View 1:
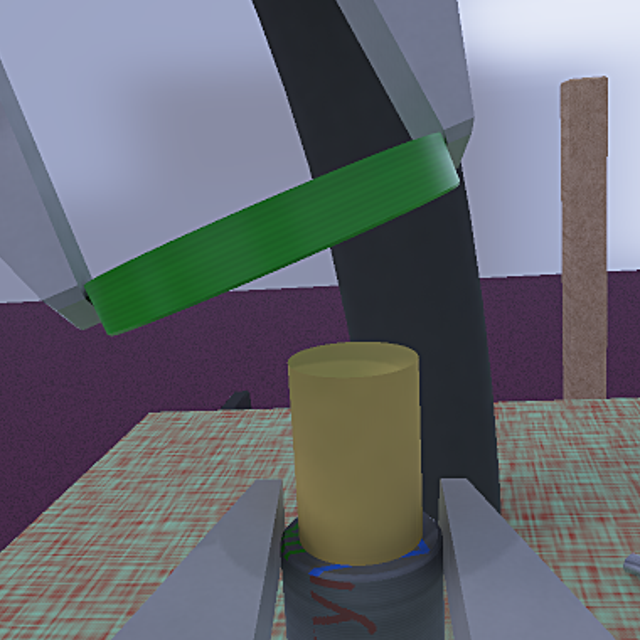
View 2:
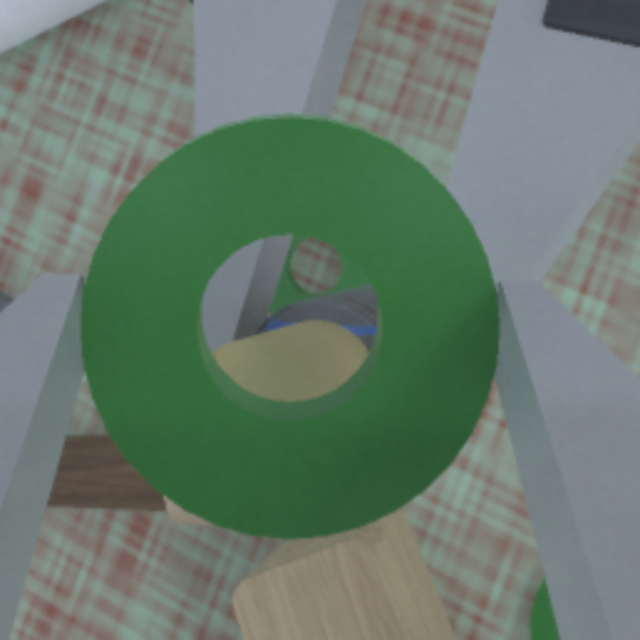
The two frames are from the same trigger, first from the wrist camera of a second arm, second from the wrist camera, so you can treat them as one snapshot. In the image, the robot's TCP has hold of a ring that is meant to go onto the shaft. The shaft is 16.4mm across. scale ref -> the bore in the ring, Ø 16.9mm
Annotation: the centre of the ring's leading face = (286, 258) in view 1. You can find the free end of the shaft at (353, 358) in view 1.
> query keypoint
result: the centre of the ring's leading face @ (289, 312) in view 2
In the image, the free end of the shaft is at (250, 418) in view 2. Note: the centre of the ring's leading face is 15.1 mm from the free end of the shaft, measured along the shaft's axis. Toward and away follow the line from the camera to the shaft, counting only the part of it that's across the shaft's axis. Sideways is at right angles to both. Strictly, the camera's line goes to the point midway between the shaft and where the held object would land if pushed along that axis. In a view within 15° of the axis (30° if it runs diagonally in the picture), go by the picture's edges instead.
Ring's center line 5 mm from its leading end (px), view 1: (266, 213)
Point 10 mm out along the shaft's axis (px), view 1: (349, 279)
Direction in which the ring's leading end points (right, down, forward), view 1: [0.39, 0.91, 0.15]
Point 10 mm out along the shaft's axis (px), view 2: (214, 435)
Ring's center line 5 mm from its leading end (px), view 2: (289, 326)
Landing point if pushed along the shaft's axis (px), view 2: (335, 301)
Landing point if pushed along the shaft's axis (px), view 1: (295, 398)
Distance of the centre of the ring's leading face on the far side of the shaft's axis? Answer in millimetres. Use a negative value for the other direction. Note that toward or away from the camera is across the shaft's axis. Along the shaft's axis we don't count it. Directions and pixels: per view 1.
-14.4
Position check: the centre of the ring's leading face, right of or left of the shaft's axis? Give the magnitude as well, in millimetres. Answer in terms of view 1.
6.9 mm left
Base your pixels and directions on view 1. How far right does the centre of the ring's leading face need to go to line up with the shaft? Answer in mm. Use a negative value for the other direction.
6.9
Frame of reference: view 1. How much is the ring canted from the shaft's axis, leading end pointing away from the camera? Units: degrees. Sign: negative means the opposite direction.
-5
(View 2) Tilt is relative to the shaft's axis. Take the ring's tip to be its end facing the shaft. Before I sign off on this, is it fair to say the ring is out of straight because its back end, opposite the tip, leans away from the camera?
No
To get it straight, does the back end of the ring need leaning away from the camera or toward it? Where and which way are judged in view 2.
Away from the camera
